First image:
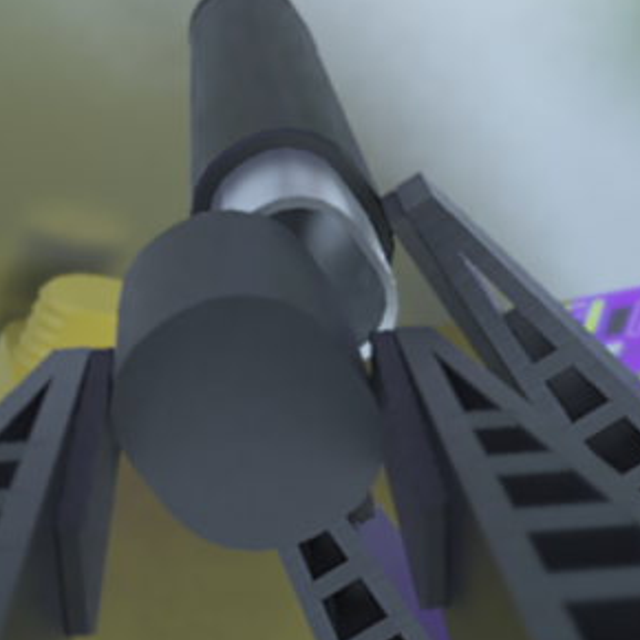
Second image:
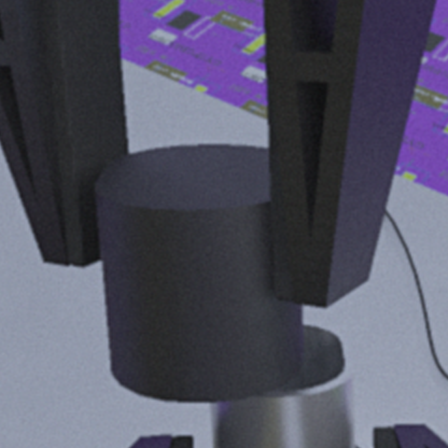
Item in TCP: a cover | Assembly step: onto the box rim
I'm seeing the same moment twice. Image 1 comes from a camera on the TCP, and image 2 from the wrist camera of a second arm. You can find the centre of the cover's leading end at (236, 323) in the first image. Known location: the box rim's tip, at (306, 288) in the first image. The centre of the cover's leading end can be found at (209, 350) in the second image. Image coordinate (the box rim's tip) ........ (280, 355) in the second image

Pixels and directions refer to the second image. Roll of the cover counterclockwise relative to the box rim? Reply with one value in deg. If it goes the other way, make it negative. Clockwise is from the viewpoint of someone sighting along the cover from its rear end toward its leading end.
-1
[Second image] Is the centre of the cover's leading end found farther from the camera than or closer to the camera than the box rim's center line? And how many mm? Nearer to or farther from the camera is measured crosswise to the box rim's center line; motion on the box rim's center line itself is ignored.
Farther, 1.5 mm
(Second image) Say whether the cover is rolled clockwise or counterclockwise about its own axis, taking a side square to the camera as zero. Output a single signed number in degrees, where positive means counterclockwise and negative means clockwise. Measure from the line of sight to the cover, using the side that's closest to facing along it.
-5
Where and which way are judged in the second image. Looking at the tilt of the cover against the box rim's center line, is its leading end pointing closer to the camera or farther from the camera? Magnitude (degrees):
Farther, 1 deg
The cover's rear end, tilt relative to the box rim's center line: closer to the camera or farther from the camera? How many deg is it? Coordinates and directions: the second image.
Closer, 1 deg
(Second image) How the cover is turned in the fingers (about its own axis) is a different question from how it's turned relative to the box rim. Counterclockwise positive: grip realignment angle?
-30°
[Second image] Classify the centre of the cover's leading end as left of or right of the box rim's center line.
Left
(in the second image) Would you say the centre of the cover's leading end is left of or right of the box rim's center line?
Left
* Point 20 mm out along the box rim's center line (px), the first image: (325, 377)
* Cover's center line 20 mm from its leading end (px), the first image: (249, 417)
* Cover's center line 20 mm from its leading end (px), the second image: (202, 188)
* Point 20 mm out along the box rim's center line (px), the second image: (274, 191)
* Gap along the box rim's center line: 0.4 mm
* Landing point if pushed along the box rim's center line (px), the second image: (209, 354)
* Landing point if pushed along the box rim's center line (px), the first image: (236, 321)
